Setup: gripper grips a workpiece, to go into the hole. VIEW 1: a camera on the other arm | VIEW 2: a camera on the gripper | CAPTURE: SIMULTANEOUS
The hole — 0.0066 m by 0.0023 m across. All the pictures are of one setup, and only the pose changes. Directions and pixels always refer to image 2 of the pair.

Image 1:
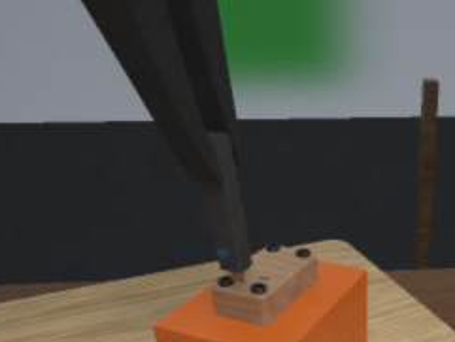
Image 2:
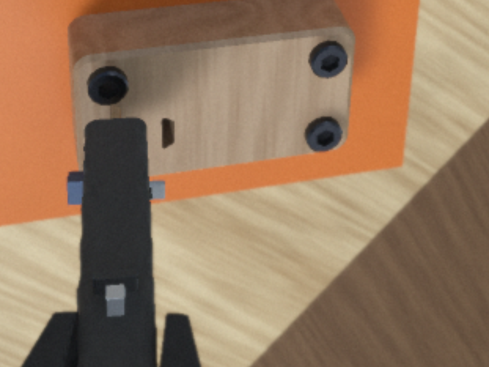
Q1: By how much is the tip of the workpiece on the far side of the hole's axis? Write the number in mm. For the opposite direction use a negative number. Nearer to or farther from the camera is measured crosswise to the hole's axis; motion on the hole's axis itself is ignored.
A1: -7

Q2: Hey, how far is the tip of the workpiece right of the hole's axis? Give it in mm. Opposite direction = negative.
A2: -8

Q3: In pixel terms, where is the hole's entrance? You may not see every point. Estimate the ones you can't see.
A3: (168, 132)

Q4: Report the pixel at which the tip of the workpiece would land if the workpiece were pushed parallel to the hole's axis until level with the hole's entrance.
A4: (115, 113)

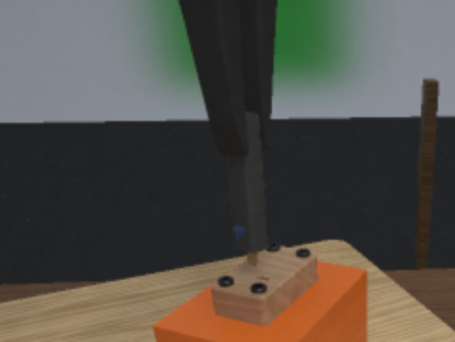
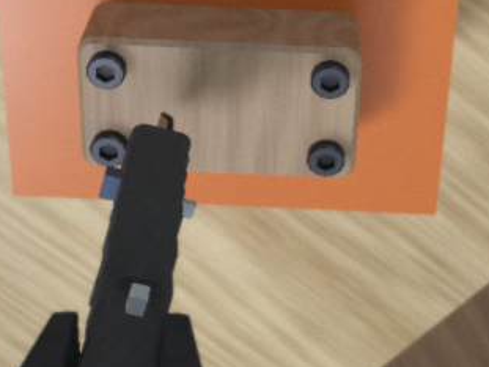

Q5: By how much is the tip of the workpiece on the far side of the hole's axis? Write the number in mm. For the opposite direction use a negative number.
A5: -4

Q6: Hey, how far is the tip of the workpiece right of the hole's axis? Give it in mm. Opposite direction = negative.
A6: -1

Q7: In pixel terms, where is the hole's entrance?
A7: (167, 127)

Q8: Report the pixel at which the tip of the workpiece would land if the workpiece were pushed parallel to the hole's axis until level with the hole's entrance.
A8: (165, 110)
